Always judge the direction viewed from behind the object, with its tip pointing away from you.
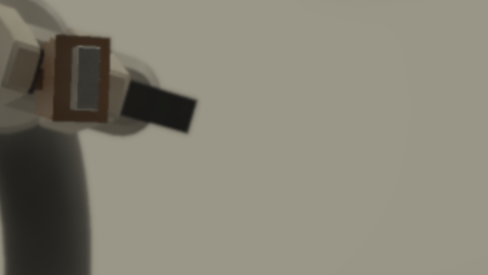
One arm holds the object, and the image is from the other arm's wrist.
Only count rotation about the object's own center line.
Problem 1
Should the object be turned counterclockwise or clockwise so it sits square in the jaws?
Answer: counterclockwise
